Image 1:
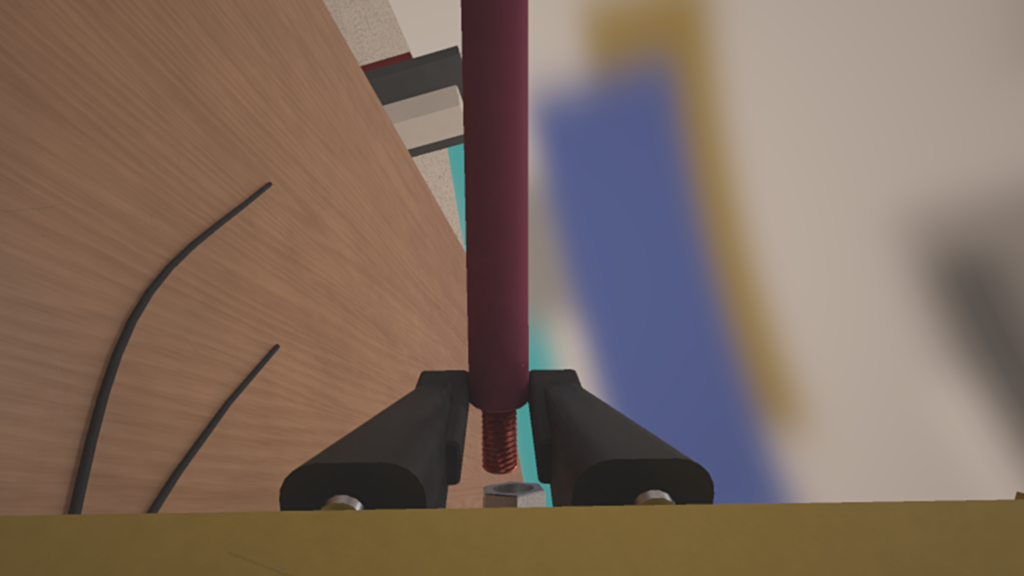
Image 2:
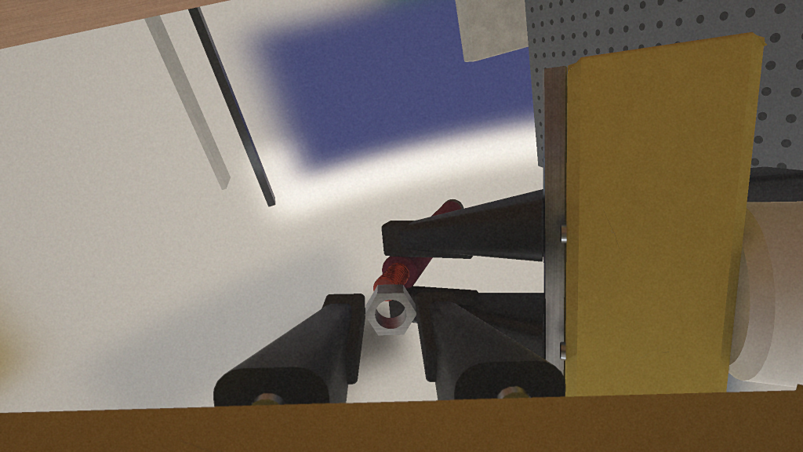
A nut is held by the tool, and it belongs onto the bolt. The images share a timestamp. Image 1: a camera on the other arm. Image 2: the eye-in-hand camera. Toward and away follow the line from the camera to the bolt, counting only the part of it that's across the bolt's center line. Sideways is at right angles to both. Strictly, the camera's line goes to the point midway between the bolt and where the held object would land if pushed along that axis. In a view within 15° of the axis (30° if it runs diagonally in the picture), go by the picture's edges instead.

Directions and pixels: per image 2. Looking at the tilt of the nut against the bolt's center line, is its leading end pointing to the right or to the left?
left
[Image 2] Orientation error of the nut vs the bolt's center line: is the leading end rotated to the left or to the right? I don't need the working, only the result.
left
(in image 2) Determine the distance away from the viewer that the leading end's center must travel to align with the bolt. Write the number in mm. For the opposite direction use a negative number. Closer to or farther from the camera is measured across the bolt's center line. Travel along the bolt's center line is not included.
0
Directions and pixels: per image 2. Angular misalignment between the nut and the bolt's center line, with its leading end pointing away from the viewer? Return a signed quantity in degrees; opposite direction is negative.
12
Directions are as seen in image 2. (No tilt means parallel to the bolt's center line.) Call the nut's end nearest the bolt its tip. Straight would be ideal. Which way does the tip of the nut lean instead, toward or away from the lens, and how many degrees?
Away from the lens, 12°
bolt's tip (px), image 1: (499, 466)
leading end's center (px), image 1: (513, 488)
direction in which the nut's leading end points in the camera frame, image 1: [-0.03, -0.98, 0.18]
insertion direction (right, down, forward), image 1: [-0.01, -0.99, -0.15]
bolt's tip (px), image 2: (384, 290)
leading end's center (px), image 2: (390, 304)
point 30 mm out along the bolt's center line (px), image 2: (342, 339)
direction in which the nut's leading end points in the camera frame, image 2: [-0.03, -0.23, 0.97]
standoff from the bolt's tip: 4 mm
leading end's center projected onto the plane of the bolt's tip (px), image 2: (394, 299)
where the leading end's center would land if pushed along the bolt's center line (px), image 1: (513, 472)
